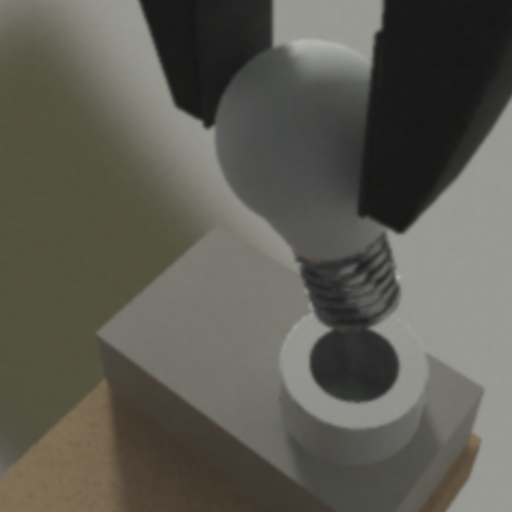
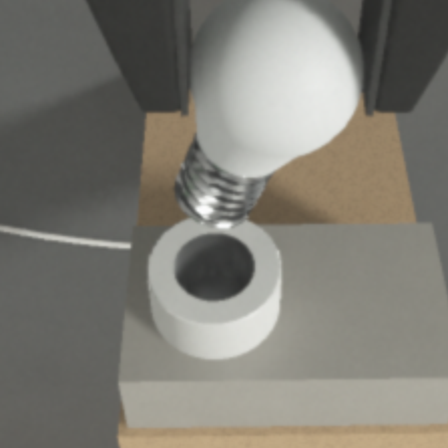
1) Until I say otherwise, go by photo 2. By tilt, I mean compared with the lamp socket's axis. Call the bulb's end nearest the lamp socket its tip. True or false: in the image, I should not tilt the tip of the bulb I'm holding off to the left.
True

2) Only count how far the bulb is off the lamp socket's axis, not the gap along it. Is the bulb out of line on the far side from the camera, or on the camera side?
On the far side from the camera, 1 mm.

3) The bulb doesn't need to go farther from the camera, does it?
No, it doesn't.

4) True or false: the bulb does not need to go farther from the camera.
True
